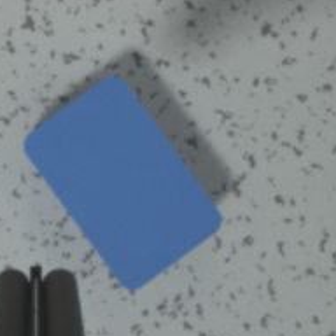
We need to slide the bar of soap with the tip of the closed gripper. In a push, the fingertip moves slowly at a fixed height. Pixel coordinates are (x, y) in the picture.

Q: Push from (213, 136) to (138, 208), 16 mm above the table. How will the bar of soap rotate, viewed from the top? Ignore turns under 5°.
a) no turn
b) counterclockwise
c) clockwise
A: c
